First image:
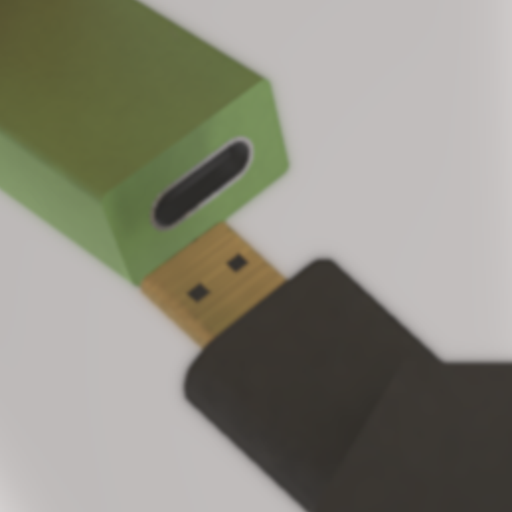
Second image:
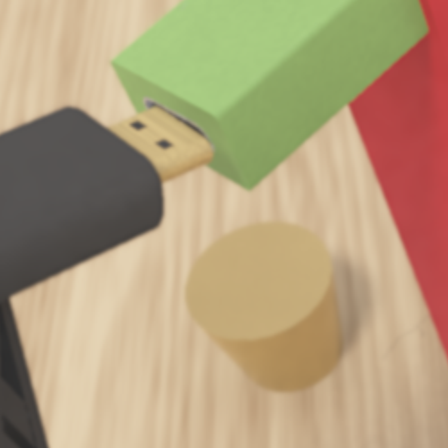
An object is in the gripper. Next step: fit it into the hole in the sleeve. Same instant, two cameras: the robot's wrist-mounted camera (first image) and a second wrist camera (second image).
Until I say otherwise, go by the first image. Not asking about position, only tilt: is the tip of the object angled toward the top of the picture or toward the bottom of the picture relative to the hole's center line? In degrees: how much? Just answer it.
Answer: Up, 8 degrees
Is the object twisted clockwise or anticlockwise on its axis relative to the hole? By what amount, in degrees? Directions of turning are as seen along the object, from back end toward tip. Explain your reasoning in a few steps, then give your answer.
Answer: Across its tip, its midline runs from (137, 288) to (224, 222)
Matched to the hole, that would run from (137, 290) to (225, 220)
So it's rolled about 5° clockwise
So: Clockwise, 5 degrees
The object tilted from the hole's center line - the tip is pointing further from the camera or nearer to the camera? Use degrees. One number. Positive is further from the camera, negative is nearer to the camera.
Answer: -18
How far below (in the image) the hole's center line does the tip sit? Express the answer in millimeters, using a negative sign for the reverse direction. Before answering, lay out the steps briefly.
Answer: Tip at (182, 254), hole at (202, 183)
Gap along the axis ≈ 1.7 mm
Pushed straight in, it lands at (165, 243)
Its miss has a component of 70.4 px toward the bottom of the picture
Scale that way ≈ 14.21 px/mm
Offset = 70.4 / 14.21 = 5.0 mm
So: 5.0
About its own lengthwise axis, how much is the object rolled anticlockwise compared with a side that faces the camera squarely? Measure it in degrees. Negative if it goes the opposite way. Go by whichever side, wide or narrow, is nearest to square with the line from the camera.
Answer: -25
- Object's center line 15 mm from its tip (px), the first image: (337, 398)
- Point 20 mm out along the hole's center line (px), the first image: (411, 322)
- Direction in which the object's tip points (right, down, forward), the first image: [-0.74, -0.67, 0.05]
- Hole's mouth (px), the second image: (178, 124)
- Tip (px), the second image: (183, 133)
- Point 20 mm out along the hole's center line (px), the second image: (8, 271)
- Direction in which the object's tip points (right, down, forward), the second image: [0.86, -0.34, 0.37]
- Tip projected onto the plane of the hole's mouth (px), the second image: (198, 120)
